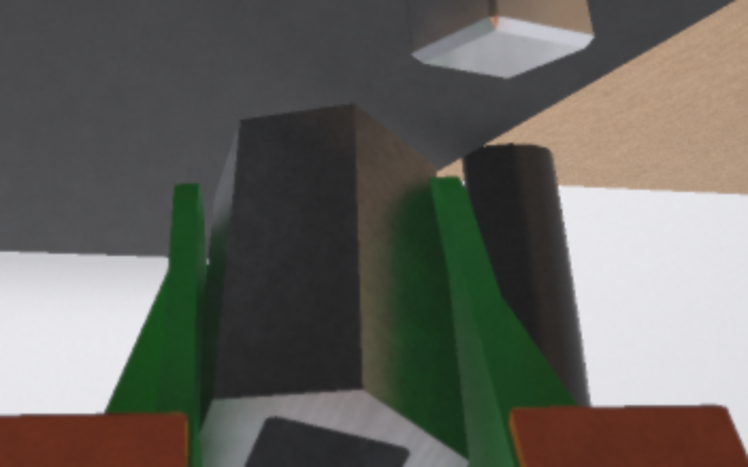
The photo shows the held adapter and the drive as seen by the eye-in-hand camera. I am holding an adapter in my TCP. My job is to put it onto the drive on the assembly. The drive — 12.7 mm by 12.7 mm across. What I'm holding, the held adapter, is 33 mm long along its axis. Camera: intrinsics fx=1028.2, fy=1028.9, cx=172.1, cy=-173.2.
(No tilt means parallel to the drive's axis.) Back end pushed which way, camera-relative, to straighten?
Away from the camera.
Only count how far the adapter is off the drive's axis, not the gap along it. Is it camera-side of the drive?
No.
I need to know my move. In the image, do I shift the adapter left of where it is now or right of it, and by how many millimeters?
Right of it, 20.0 mm
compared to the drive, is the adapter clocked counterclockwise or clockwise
counterclockwise
